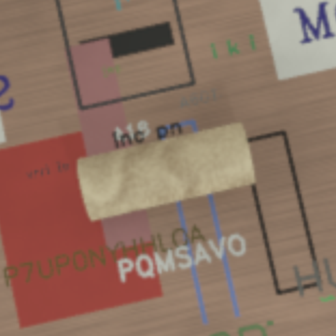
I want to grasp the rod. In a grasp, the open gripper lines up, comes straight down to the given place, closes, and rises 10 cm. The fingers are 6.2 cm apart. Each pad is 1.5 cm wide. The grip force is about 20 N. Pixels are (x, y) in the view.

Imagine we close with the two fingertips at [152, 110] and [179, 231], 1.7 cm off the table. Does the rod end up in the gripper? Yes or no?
Yes
